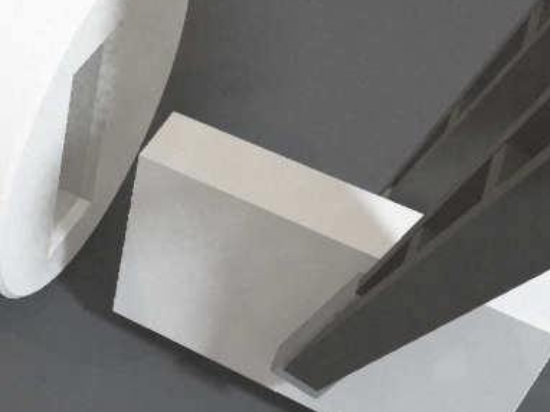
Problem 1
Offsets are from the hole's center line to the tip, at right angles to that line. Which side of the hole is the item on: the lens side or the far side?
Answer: the far side
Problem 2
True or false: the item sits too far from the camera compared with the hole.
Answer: True
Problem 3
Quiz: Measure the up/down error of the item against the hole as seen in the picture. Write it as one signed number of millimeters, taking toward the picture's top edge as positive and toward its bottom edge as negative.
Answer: -7 mm
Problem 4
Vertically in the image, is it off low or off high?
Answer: Low
